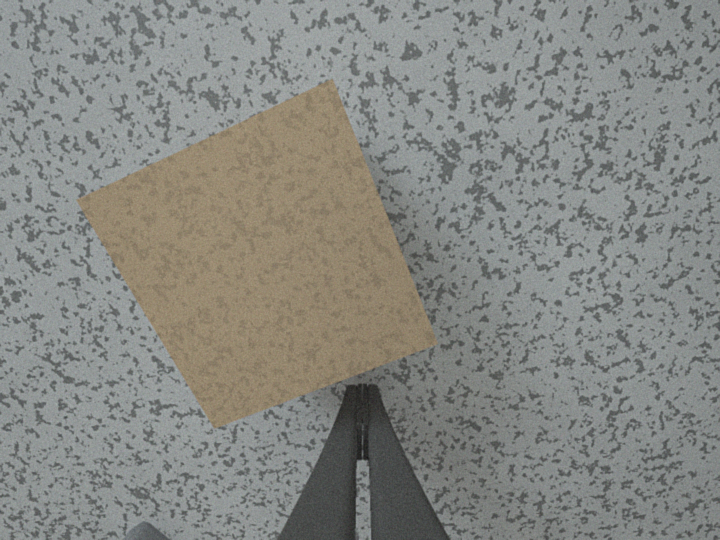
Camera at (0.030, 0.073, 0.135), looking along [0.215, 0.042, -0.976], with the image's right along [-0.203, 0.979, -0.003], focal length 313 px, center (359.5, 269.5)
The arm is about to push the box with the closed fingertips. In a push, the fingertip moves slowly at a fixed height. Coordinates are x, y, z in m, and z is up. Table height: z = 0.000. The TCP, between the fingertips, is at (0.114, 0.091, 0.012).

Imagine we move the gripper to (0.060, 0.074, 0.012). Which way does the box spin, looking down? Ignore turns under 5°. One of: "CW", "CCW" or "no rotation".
CCW

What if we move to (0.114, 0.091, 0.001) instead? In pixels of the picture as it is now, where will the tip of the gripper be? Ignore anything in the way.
(362, 384)

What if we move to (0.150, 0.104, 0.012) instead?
(373, 469)

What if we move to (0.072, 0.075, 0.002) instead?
(344, 295)

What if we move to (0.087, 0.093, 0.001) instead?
(377, 334)
